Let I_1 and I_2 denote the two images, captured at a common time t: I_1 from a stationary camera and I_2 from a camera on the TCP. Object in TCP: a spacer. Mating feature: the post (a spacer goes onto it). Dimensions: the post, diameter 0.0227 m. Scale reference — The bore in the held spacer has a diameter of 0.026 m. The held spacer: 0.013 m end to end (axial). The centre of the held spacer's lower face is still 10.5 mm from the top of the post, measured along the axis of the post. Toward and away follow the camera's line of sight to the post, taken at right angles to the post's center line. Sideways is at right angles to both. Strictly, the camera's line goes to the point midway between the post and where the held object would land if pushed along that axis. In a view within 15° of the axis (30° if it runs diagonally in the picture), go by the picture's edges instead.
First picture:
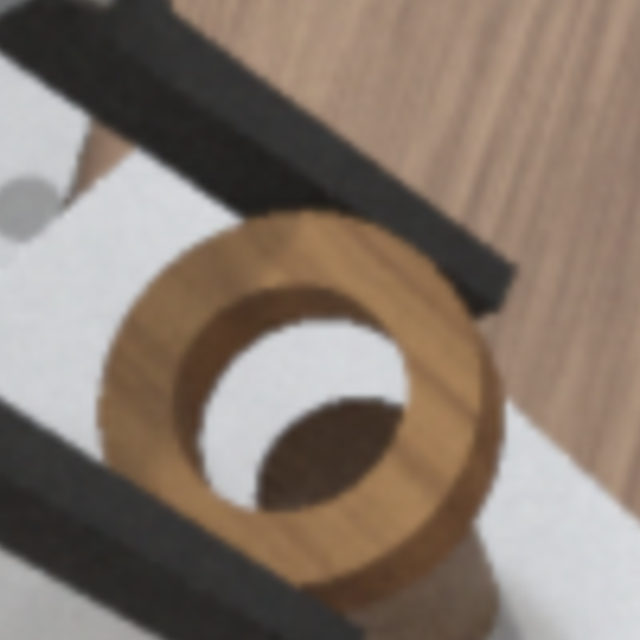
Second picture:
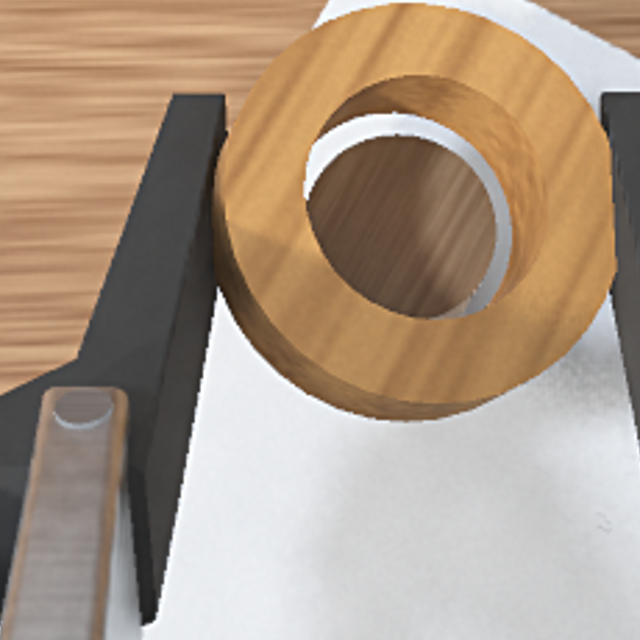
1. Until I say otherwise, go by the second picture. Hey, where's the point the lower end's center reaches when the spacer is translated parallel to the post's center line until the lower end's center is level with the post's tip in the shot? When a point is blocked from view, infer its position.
[390, 250]
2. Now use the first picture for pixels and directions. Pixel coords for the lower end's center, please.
[317, 433]
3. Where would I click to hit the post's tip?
[354, 487]
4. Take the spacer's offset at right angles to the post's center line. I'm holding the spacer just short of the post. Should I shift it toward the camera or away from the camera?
I should shift it toward the camera.
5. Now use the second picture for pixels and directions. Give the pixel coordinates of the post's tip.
[400, 226]
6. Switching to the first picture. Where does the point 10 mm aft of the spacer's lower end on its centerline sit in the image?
[295, 406]
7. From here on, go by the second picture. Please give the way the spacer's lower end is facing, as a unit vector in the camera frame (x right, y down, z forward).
[-0.23, 0.37, 0.90]
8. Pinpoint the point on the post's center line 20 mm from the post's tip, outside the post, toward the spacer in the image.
[419, 174]
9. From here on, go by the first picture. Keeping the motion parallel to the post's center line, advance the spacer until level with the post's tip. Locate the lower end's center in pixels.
[333, 472]
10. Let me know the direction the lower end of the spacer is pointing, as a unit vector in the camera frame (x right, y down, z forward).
[0.09, 0.27, 0.96]
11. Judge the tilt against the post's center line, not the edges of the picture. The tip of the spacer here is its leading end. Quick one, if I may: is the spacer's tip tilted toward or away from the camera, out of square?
Away
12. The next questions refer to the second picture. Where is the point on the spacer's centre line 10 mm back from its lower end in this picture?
[421, 201]
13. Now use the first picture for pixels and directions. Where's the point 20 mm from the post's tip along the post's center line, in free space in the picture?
[323, 413]
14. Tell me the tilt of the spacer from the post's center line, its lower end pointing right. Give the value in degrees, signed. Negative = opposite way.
6
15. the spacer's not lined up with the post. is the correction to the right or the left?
to the right
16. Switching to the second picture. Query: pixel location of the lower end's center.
[399, 225]
